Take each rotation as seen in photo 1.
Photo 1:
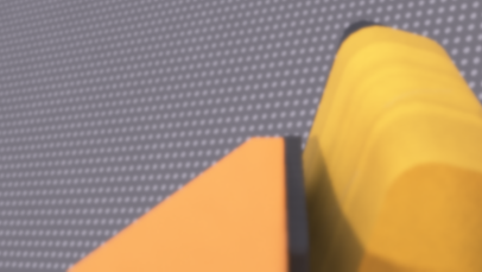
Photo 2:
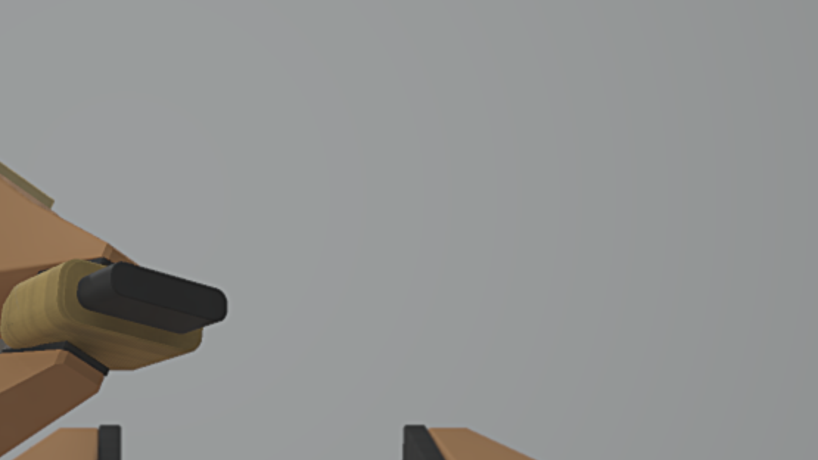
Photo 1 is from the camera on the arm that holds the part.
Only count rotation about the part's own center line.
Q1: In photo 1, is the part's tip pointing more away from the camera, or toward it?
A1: Away
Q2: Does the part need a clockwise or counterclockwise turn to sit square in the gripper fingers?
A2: Counterclockwise
